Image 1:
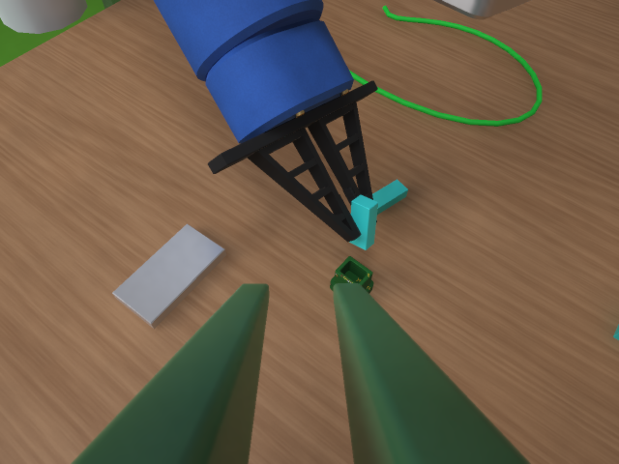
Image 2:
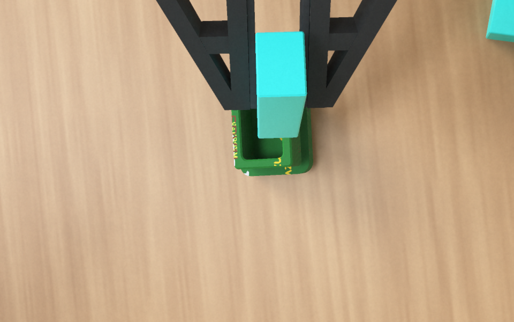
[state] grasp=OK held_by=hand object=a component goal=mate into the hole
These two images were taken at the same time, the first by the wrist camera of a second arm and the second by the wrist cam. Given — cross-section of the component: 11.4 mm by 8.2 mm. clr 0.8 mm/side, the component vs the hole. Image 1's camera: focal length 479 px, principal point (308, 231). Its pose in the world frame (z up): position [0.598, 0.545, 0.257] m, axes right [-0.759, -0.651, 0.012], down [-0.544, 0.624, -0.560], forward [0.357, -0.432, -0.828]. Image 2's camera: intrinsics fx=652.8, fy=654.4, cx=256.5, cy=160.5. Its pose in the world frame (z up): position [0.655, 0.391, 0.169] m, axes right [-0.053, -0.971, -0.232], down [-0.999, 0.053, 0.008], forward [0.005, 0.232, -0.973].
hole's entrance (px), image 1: (354, 271)
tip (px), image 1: (361, 242)
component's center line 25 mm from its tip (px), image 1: (364, 204)
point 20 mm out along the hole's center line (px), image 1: (357, 253)
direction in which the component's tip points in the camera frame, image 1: [0.00, 0.79, 0.61]
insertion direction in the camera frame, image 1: [-0.01, 0.56, 0.83]
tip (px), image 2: (277, 111)
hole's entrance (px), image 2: (261, 131)
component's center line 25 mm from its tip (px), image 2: (280, 67)
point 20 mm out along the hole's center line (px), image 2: (239, 127)
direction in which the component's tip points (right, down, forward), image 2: [0.01, 0.22, 0.98]
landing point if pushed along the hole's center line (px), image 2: (292, 116)
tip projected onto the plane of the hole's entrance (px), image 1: (358, 259)
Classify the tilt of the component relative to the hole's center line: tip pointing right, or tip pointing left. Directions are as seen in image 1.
right
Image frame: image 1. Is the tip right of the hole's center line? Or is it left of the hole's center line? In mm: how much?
right, 1.1 mm
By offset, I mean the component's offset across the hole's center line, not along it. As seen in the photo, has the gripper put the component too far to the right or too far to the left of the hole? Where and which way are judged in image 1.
It has put it too far to the right.
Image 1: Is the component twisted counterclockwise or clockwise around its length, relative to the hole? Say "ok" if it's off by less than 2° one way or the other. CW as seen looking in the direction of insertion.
ok
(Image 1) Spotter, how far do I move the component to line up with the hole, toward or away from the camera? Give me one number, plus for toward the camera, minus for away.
+8.2 mm
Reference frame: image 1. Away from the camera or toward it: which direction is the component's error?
Away from the camera.
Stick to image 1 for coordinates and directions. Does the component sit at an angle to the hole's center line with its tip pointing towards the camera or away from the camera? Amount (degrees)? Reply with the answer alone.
towards, 17.9°
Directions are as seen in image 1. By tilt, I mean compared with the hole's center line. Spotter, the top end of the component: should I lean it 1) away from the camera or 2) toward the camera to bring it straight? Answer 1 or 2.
2
